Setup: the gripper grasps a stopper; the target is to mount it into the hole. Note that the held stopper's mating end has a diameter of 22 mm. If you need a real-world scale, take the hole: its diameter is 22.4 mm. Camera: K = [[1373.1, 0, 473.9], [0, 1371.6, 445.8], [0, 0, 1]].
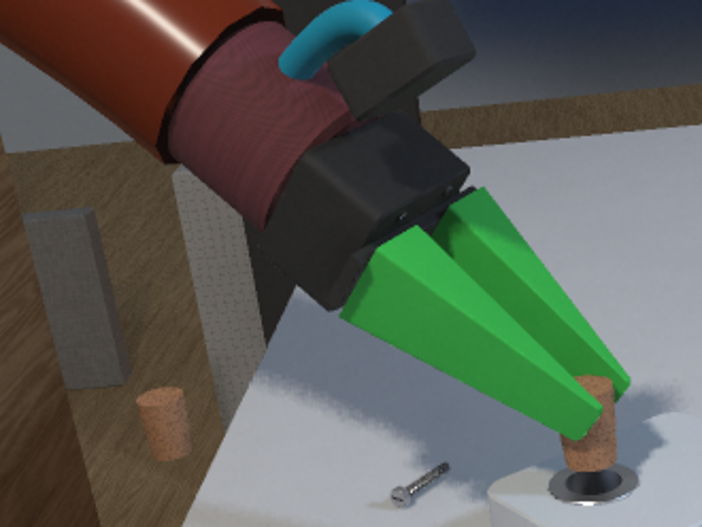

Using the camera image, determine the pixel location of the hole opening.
x=593, y=481
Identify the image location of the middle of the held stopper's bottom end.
x=591, y=460
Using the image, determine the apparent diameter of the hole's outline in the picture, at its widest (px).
58 px
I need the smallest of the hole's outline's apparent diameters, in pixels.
26 px
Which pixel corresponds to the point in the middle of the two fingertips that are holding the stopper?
x=605, y=411
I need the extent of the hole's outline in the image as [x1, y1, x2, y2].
[564, 468, 622, 495]
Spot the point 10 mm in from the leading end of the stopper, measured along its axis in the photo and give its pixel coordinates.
x=588, y=437
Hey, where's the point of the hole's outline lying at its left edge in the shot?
x=564, y=483
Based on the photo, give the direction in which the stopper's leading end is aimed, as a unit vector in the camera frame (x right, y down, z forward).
[0.15, 0.91, 0.40]
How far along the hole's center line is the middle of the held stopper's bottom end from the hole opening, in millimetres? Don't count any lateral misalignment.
9 mm
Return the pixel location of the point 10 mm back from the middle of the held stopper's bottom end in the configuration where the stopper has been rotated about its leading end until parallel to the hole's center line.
x=589, y=437
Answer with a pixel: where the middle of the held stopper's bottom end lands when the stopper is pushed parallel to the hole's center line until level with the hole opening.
x=593, y=481
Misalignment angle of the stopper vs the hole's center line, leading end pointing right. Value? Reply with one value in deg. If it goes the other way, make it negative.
3
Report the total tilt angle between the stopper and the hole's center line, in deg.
3 degrees
